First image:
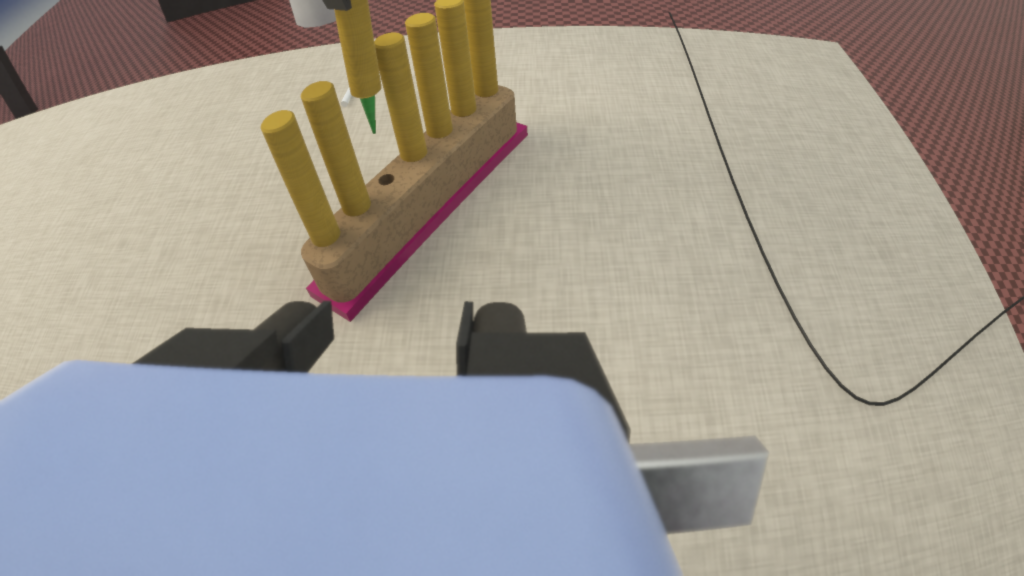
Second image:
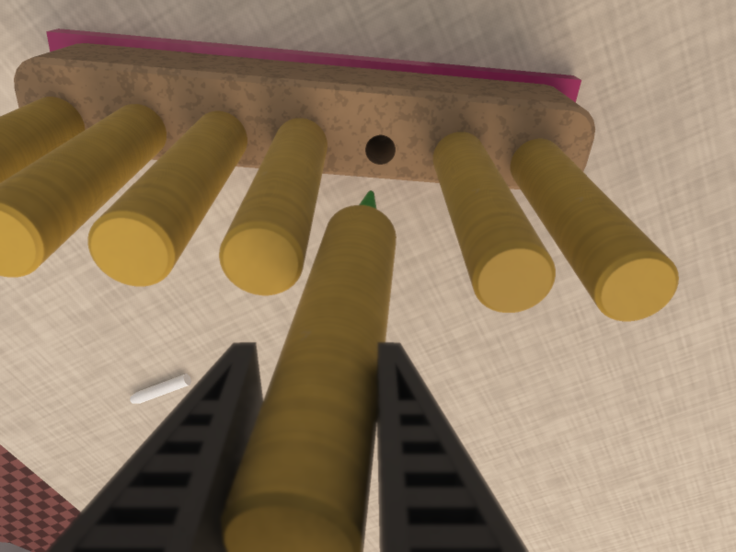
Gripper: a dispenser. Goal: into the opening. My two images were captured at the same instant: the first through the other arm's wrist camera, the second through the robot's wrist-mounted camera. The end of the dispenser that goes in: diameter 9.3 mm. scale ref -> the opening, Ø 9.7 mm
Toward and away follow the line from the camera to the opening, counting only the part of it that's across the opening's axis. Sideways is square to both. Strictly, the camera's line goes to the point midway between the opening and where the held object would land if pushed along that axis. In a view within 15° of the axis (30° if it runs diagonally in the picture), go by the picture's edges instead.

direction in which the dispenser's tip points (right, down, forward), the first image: [0.01, 0.66, 0.75]
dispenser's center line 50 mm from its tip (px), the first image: (358, 50)
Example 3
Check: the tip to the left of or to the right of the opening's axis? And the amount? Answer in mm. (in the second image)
left, 3.4 mm
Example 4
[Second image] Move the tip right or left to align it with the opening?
right
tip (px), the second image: (370, 193)
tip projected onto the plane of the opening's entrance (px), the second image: (370, 157)
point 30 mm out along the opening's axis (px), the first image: (374, 138)
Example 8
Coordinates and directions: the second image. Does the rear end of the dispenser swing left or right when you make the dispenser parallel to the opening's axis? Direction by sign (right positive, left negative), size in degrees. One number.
+5
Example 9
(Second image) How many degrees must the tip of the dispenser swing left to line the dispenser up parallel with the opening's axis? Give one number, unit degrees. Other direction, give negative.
+5
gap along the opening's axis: 30.8 mm
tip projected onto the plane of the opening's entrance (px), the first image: (386, 174)
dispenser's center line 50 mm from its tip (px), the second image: (348, 290)
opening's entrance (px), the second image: (380, 150)
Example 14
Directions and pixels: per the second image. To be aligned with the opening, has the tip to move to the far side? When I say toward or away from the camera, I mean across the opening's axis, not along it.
no
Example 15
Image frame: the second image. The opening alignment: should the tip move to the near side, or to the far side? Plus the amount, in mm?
near side, 2.4 mm
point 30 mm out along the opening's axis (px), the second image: (382, 183)
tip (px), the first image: (374, 133)
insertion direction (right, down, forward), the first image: [0.05, 0.60, 0.80]
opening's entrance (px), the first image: (386, 179)
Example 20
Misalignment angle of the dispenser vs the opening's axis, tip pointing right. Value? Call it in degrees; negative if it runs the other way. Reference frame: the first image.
-4
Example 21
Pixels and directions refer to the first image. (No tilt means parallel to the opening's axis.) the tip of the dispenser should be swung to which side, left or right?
right
